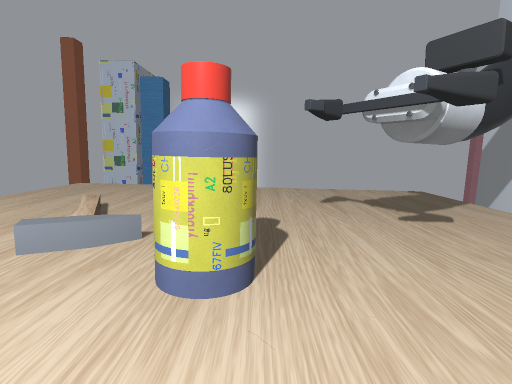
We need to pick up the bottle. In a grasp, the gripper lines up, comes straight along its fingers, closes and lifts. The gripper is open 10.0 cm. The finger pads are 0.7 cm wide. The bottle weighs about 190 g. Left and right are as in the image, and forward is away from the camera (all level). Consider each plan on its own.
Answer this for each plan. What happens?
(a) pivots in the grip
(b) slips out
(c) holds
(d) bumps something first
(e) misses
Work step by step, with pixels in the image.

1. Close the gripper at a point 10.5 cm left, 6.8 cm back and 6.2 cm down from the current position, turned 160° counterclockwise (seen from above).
Open fingertips: [203, 172] and [207, 188]
Their height above the table: 6.0 cm
Way in: clear.
The fingers overlap it by 2.9 cm from their tips.
Width at the pads: 5.8 cm
Once gripped, the pads press on it about 5° from head-on.
Weight: about 190 g
Center of mass: [206, 194]
The pads can hold that.
Answer: c

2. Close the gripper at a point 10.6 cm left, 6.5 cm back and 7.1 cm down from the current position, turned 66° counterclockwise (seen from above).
Open fingertips: [116, 192] and [284, 193]
Their height above the table: 5.1 cm
Way in: clear.
The fingers overlap it by 2.7 cm from their tips.
Width at the pads: 5.8 cm
Once gripped, the pads press on it about 10° from head-on.
Weight: about 190 g
Center of mass: [206, 194]
The pads can hold that.
Answer: c
